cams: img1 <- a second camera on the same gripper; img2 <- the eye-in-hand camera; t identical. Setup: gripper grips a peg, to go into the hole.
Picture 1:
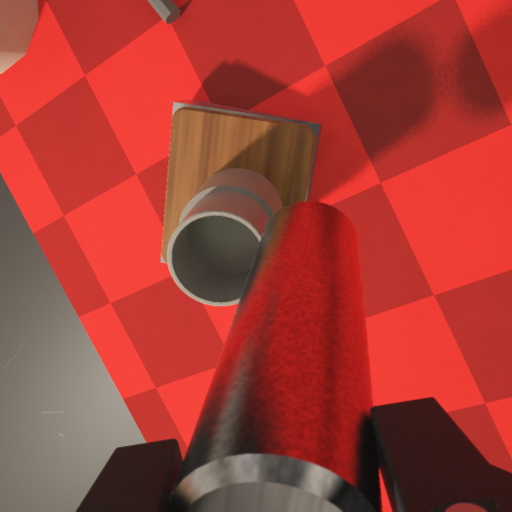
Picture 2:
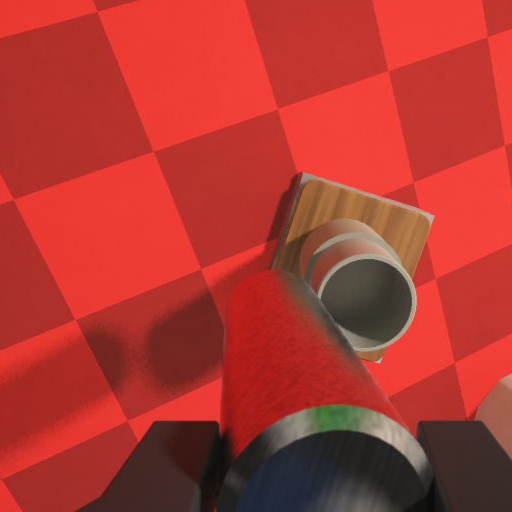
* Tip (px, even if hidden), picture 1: x=310, y=243
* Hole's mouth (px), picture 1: x=217, y=260
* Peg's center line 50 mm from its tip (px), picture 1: x=296, y=354
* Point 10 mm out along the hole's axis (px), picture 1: x=211, y=273
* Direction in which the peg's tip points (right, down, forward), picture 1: [0.12, -0.38, 0.92]
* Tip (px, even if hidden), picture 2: x=272, y=314
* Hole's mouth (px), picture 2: x=366, y=304
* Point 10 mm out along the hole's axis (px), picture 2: x=372, y=316
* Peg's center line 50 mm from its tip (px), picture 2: x=293, y=387
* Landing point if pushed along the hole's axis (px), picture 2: x=272, y=311
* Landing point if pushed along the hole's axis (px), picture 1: x=310, y=240
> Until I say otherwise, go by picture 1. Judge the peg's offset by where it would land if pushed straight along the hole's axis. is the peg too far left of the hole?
no
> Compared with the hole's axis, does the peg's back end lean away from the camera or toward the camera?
Away
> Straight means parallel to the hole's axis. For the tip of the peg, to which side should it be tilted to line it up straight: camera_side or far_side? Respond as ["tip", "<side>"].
["tip", "far_side"]
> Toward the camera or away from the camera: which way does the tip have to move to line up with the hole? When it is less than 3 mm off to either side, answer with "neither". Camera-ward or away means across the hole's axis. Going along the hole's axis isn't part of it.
Away
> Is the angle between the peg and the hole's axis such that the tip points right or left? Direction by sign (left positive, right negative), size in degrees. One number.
-3
